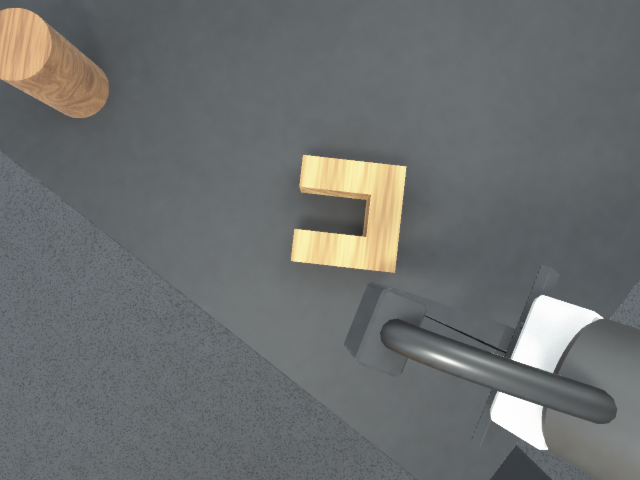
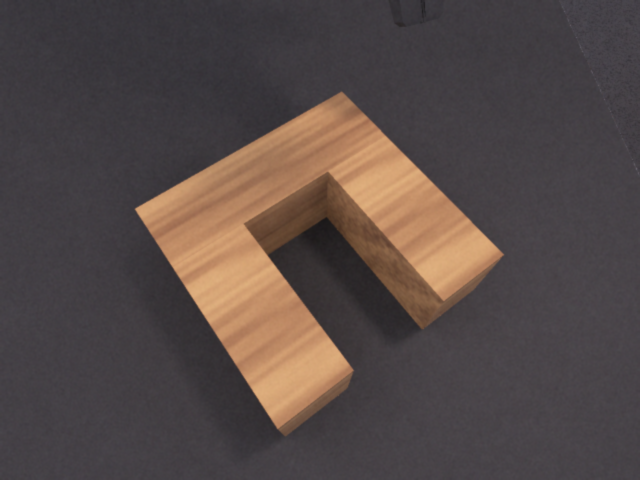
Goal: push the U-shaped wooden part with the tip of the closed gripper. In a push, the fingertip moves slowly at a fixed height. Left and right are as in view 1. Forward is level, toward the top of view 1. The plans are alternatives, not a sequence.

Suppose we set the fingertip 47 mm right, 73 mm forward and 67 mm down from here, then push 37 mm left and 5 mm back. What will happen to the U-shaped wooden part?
It slides along with almost no turn.

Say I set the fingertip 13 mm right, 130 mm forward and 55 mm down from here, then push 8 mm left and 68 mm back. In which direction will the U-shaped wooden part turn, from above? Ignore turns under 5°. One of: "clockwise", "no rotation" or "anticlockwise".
clockwise

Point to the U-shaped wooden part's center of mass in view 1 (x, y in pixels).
[353, 216]

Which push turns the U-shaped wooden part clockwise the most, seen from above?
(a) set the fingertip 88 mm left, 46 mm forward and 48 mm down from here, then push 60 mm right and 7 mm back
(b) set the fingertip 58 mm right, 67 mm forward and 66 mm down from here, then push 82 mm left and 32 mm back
(b)

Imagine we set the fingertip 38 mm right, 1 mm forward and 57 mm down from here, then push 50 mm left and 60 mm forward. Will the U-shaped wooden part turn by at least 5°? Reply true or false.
true

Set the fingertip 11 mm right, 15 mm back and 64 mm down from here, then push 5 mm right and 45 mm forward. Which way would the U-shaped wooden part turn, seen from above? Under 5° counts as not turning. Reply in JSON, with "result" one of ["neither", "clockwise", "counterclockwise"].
{"result": "counterclockwise"}

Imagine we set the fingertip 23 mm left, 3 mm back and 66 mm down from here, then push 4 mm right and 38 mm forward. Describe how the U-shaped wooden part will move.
It slides along with almost no turn.

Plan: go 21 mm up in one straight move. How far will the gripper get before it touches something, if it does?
All the way

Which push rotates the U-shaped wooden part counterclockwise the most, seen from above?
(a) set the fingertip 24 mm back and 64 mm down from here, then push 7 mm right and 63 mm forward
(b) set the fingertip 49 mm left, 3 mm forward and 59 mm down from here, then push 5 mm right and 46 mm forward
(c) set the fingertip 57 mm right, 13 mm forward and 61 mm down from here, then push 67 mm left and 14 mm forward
(a)
